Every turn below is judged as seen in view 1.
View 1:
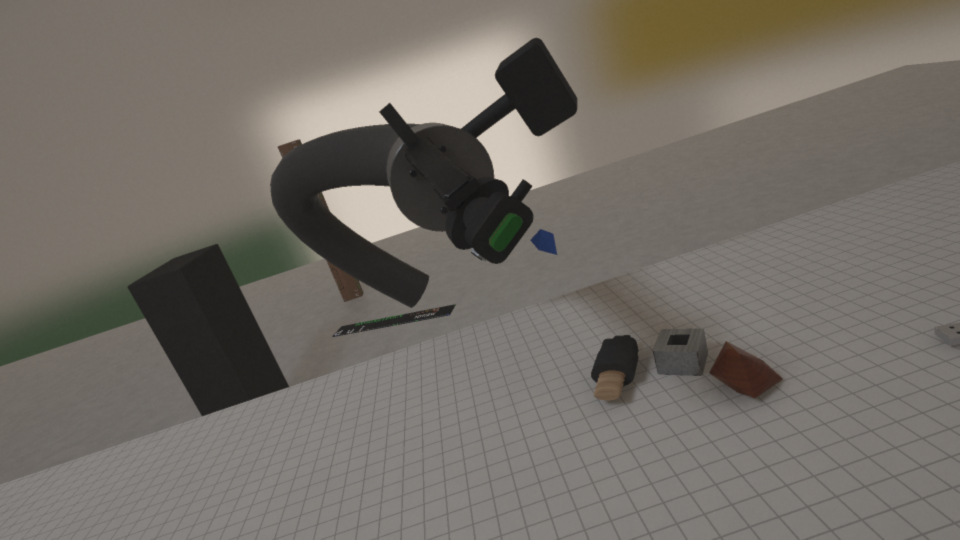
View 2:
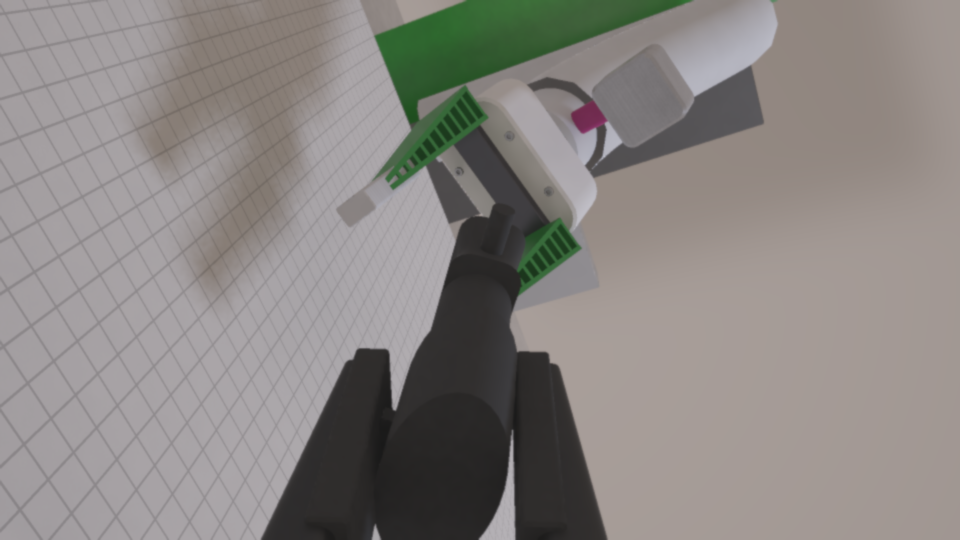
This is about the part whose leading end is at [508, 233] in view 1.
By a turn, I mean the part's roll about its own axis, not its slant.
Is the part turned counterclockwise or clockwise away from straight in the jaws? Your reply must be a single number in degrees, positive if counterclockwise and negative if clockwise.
15

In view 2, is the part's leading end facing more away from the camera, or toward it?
away
